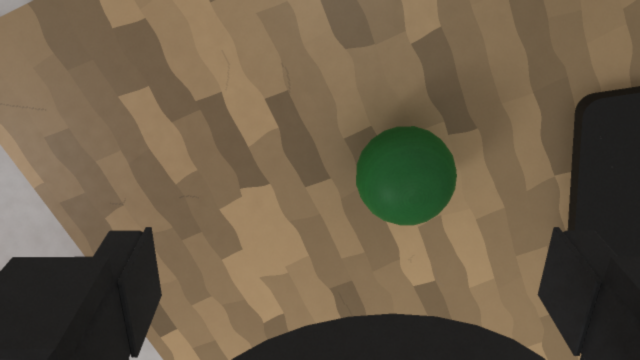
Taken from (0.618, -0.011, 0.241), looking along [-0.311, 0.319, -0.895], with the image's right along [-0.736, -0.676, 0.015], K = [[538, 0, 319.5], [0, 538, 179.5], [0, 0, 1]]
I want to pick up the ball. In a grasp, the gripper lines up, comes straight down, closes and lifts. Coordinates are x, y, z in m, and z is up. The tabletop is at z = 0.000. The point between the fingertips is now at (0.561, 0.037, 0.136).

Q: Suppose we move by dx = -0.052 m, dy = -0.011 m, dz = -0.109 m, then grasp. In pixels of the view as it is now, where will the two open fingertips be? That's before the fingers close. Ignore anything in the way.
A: (333, 167) and (540, 167)

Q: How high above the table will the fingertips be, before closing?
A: 0.027 m

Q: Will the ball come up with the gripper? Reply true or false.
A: true

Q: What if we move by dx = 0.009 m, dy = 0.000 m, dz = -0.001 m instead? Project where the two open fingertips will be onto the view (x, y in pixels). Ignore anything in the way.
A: (126, 239) and (520, 239)

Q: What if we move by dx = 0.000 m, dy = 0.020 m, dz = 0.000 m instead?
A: (109, 312) and (478, 311)
